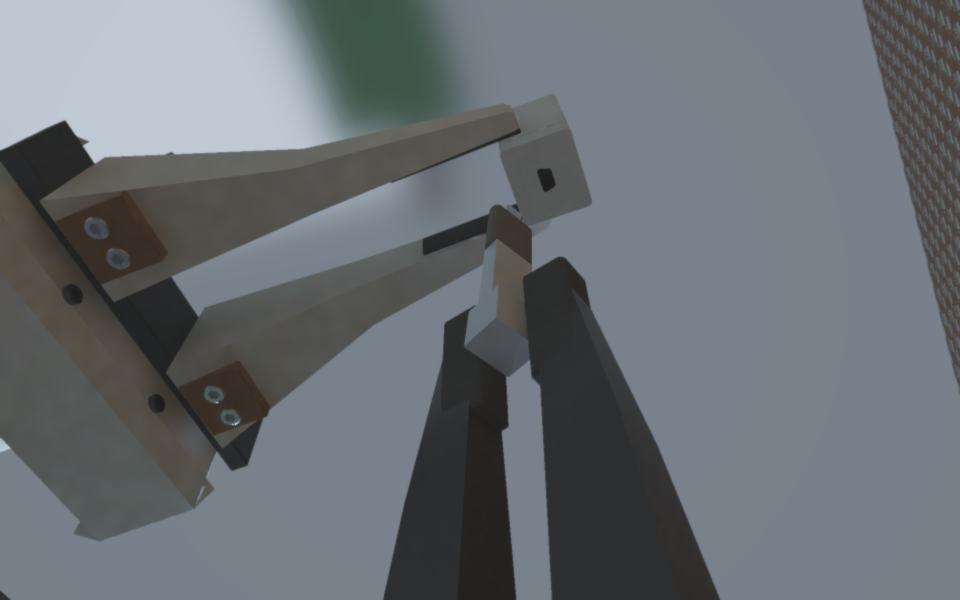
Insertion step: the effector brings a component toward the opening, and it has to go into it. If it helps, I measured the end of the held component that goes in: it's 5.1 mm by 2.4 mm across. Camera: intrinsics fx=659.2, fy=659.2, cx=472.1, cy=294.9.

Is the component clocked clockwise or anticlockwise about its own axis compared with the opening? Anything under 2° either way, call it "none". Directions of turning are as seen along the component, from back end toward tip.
Anticlockwise
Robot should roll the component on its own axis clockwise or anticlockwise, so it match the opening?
clockwise
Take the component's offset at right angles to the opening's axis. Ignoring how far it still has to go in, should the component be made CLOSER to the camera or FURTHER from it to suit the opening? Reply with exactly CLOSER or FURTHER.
CLOSER
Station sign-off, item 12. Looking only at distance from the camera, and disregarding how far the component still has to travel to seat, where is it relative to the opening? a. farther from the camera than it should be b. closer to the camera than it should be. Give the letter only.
a
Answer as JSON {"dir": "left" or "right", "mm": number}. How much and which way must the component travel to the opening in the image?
{"dir": "right", "mm": 9.3}
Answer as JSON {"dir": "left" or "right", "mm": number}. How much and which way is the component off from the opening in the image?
{"dir": "left", "mm": 9.3}
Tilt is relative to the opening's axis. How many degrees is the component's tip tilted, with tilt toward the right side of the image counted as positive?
5°
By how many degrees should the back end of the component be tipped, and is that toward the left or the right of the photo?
5°, toward the right.
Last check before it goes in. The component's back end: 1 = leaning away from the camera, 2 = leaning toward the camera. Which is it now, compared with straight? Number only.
1
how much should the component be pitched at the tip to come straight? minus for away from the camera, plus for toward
-4°
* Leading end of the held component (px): (511, 212)
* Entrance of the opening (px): (546, 179)
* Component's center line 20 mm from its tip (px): (508, 258)
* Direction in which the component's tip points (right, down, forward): [0.08, -0.57, 0.82]
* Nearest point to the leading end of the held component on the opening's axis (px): (550, 191)
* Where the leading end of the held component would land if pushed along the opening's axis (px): (510, 199)
